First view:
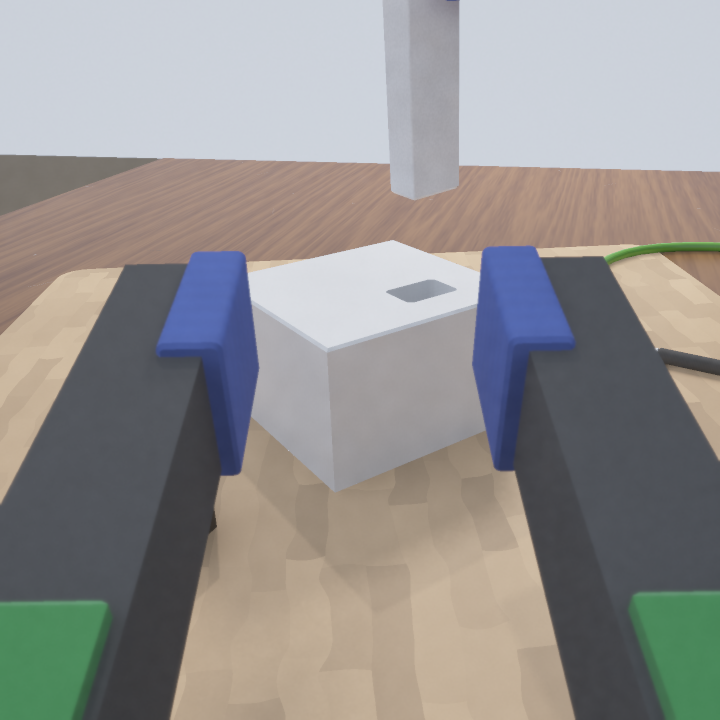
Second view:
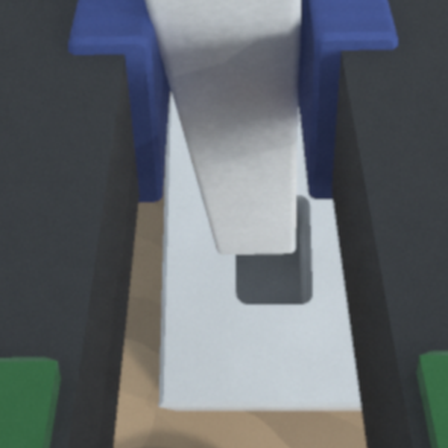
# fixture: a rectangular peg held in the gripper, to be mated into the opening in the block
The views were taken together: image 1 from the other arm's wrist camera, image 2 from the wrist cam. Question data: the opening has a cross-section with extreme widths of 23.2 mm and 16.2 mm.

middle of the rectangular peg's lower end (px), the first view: (425,190)
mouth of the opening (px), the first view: (421,290)
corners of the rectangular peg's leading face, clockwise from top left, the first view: (394,193), (435,181), (456,188), (414,200)
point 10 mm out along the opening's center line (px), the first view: (421,264)
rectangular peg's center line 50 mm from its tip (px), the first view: (421,33)
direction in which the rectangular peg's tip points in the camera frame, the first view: [0.06, 0.87, 0.50]
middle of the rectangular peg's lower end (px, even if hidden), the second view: (254,197)
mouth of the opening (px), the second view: (273,248)
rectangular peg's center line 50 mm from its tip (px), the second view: (241,79)
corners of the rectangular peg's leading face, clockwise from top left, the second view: (222,149), (284,147), (289,248), (223,250)
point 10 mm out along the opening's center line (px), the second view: (275,239)
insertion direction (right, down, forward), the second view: [0.01, 0.37, 0.93]
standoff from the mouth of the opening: 38.3 mm
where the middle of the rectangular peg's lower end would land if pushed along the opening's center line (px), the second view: (251,238)
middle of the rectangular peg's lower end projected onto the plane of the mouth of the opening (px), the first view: (424,295)
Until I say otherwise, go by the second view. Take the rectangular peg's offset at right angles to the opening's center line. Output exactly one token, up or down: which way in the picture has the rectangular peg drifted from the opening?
up
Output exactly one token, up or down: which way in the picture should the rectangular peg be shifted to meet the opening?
down
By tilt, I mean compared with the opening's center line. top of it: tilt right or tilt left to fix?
right
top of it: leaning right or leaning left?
left
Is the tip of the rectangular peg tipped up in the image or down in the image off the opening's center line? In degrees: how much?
down, 4 degrees
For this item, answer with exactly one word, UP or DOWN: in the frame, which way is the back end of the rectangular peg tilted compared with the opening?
UP
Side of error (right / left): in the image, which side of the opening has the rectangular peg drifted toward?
Left
